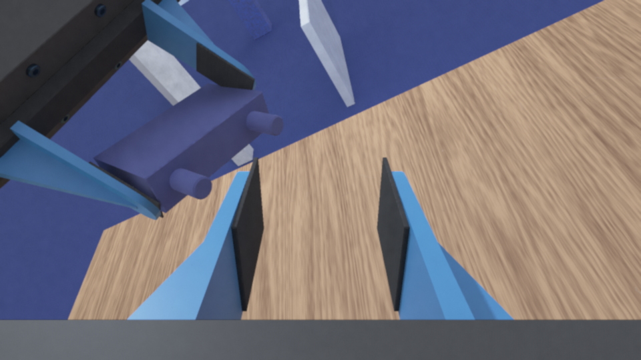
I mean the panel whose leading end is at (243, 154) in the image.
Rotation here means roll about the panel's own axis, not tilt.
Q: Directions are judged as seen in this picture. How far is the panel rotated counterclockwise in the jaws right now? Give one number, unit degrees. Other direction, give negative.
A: -15
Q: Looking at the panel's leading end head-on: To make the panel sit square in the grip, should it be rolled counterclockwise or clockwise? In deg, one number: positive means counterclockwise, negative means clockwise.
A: 15
